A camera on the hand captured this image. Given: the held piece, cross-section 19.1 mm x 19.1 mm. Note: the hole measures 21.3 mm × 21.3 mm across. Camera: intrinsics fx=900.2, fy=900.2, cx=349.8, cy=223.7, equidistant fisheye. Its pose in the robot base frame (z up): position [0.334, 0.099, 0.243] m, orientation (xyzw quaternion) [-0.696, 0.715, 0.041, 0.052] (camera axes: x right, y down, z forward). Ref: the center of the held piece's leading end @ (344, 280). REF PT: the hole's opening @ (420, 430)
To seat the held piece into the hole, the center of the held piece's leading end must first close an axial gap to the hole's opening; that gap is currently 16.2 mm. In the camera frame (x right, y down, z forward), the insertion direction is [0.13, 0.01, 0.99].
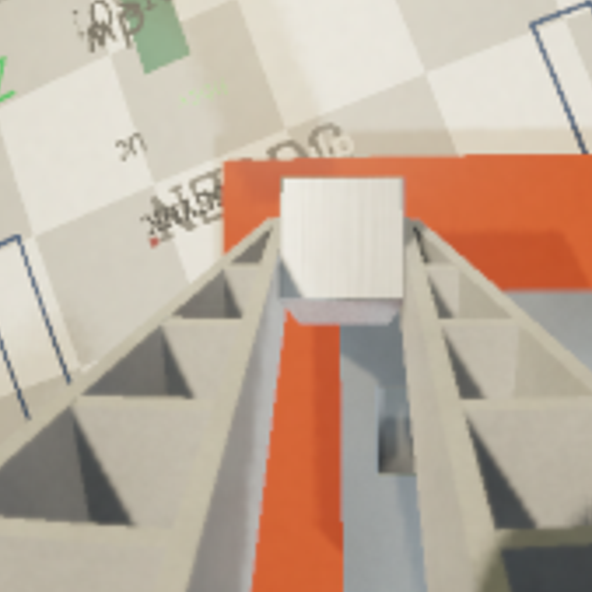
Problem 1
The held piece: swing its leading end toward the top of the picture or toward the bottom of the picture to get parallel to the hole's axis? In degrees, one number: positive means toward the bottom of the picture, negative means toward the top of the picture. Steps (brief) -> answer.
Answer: Leading end at (344, 280)
50 mm back along its center line: (342, 247)
If it were straight, that would be at (302, 295)
The difference has a component of 48.2 px toward the top of the picture
At about 6.1 px/mm, that's 48.2 / 6.1 = 7.9 mm
Its back end leans asin(7.9 / 50) = 9° that way, so its leading end points toward the bottom of the picture
Answer: -9
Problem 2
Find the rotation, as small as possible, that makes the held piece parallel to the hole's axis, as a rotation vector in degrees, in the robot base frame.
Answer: [-8, -9, 0]
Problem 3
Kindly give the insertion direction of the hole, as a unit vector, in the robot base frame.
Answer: [0.00, 0.00, -1.00]
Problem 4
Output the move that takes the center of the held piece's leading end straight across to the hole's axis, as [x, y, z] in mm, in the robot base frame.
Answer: [-37.0, -15.2, 0.0]
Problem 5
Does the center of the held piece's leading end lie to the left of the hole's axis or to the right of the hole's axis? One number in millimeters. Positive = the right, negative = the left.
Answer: -16.1
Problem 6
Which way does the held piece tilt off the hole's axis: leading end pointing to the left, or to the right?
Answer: Left
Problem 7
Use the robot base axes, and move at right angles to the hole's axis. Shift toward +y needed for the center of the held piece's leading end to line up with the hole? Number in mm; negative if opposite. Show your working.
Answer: Move to the right ≈ 16.1 mm, along [-0.03, -1.00, 0.00]
Move toward the bottom of the picture ≈ 36.6 mm, along [-1.00, 0.03, 0.00]
y: 16.1 × -1.0 + 36.6 × 0.03 = -15.0 mm
Answer: -15.0
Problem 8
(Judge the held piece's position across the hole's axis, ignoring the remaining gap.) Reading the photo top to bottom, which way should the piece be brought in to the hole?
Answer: Toward the bottom
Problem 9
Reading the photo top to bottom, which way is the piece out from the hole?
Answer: Toward the top
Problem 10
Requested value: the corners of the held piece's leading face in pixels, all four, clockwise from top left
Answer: (303, 239), (386, 239), (386, 322), (302, 322)
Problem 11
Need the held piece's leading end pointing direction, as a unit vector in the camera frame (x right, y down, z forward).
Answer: [0.00, 0.17, 0.99]
